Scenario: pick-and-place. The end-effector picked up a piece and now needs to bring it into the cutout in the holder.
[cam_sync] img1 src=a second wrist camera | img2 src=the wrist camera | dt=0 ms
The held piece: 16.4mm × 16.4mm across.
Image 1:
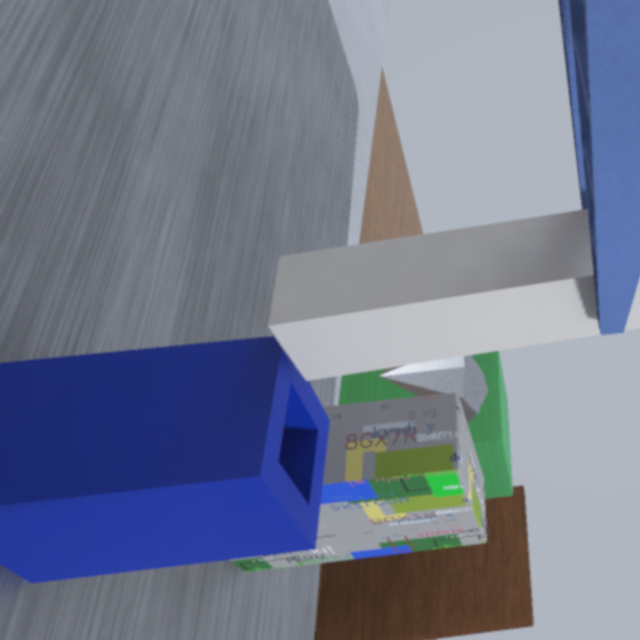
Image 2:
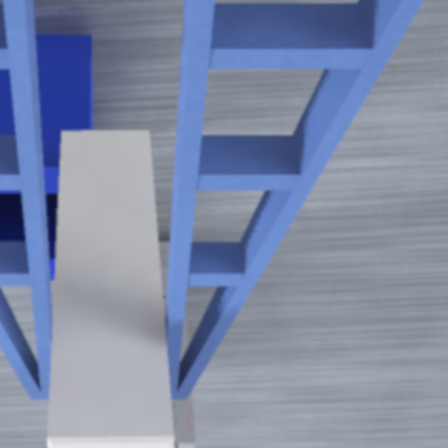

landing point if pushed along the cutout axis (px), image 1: [285, 320]
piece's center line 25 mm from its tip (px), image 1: [426, 298]
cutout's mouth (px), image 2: [20, 227]
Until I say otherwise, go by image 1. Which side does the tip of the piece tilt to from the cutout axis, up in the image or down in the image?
down
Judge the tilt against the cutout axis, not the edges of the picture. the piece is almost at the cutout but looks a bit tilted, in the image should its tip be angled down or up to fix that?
its tip should be angled up.
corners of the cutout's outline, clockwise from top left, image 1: [290, 381], [318, 429], [309, 505], [278, 461]
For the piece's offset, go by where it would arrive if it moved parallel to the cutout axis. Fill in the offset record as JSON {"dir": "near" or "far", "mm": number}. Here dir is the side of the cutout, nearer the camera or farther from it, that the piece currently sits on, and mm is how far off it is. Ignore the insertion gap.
{"dir": "near", "mm": 1.0}
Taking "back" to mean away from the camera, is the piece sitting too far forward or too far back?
too far forward
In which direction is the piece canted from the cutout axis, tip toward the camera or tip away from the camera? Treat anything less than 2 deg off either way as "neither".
away
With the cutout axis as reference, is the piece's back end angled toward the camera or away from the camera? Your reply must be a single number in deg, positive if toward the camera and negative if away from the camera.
3
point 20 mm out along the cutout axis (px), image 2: [14, 293]
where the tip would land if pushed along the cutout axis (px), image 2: [105, 166]
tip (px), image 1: [290, 319]
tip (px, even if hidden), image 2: [105, 168]
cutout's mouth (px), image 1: [300, 444]
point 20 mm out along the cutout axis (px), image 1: [410, 432]
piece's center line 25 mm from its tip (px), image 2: [106, 244]
